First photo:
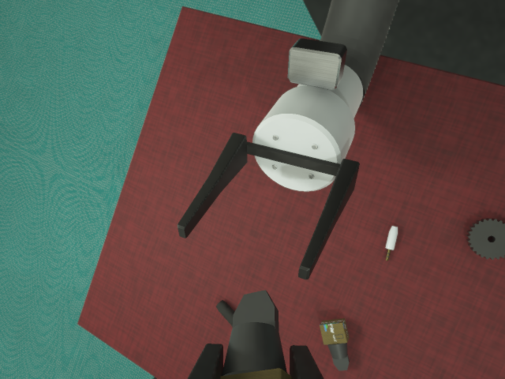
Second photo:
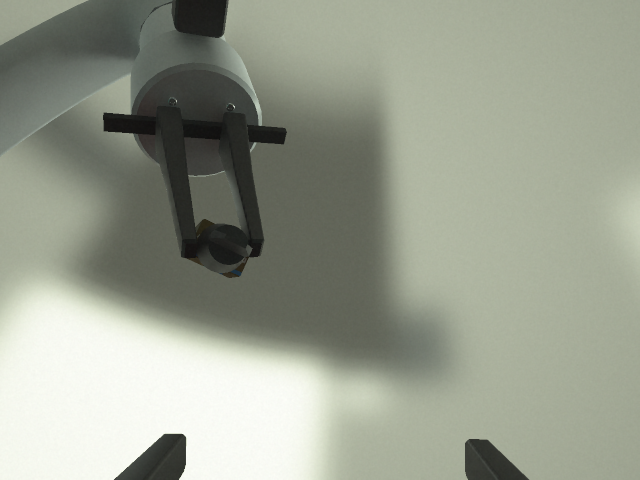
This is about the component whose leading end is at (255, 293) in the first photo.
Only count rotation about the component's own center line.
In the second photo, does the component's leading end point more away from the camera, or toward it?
Toward

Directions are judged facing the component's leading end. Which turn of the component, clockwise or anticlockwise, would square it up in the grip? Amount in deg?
Anticlockwise, 26°

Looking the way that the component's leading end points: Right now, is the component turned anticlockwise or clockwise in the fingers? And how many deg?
Anticlockwise, 26°

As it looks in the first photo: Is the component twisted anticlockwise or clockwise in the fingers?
Anticlockwise
